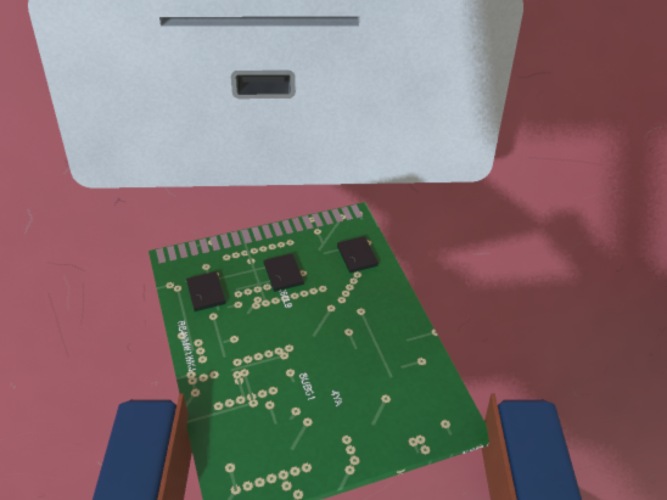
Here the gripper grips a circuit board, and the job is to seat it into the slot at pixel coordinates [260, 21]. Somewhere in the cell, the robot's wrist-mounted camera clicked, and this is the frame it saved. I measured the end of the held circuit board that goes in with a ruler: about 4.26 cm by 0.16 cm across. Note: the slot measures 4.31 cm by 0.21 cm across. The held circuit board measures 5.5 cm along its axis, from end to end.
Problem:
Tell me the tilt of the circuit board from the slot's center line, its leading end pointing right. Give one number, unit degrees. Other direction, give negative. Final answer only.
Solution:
-16
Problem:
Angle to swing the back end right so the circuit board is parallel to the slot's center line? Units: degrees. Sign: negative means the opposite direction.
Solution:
-16
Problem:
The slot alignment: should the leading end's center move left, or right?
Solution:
Left
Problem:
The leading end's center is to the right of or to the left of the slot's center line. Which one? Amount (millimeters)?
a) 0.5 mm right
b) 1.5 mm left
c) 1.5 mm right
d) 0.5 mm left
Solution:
c
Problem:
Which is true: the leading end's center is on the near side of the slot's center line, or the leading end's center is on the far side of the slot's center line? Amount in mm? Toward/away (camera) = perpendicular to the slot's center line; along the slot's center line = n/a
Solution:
22.9 mm to the far side
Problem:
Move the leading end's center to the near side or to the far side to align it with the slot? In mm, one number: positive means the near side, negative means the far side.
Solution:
22.9
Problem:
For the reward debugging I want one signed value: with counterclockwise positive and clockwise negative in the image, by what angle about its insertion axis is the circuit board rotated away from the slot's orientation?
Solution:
2°
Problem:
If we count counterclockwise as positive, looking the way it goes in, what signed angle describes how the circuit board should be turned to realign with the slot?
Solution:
-2°
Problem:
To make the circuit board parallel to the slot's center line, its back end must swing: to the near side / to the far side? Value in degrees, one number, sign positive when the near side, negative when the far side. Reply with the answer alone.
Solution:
5
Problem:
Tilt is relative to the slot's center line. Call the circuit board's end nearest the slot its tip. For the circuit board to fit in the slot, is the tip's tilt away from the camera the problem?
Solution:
No
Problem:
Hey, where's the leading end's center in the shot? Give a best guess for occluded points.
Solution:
(260, 227)
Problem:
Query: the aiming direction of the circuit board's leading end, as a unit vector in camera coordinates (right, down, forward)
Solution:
[-0.33, -0.69, 0.65]
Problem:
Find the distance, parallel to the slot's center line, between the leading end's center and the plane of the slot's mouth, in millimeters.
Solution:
42.9 mm
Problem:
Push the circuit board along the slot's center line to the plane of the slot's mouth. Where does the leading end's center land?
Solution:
(264, 115)
